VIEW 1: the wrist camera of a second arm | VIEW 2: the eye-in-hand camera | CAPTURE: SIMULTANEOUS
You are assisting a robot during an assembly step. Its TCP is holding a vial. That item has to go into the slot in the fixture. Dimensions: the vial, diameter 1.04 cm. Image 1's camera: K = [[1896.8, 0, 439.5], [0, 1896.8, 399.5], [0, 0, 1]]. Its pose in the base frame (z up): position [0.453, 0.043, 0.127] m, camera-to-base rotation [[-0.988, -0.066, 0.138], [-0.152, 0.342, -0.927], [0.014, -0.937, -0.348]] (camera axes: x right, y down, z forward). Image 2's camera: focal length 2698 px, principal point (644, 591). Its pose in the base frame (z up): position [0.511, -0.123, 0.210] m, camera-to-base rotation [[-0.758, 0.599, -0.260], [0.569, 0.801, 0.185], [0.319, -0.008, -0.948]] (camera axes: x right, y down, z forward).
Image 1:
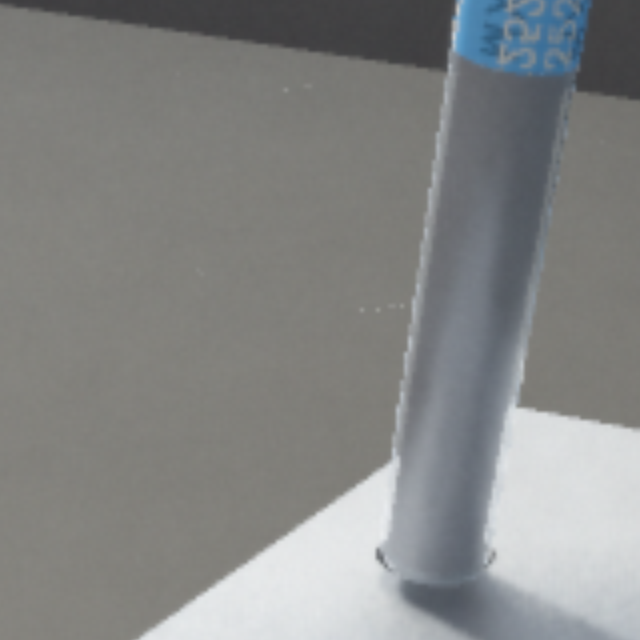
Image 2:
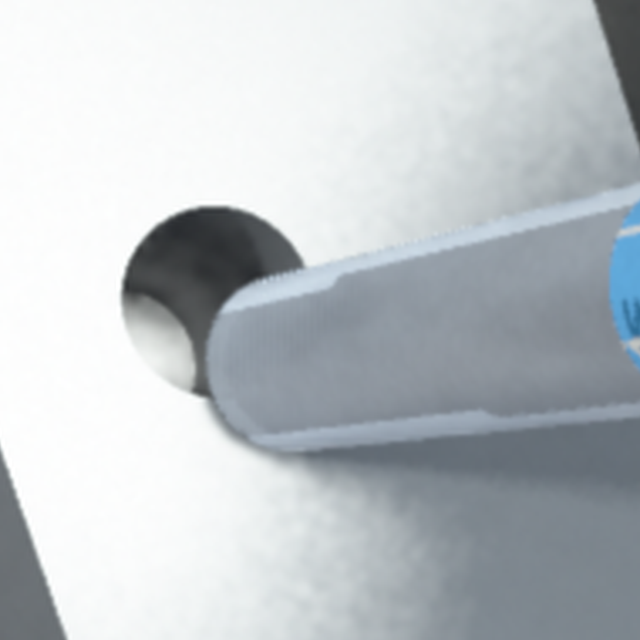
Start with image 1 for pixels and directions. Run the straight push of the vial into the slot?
No. Swing the vial's back end 7° left and 8° farther from the camera, pivoting on its leading end. Move the vial 5 mm farther from the camera. Then slide it straight in.
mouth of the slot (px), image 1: (435, 553)
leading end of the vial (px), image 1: (432, 557)
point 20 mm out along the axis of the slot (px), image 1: (438, 357)
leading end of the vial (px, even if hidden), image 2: (283, 364)
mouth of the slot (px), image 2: (218, 302)
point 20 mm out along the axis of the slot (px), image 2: (282, 260)
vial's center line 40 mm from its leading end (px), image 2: (609, 307)
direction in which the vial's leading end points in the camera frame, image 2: [-0.49, -0.01, 0.87]
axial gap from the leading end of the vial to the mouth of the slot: 2 mm
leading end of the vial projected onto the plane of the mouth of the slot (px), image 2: (276, 367)
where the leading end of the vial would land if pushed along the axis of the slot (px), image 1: (432, 577)
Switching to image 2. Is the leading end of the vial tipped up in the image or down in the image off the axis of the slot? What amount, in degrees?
up, 1°
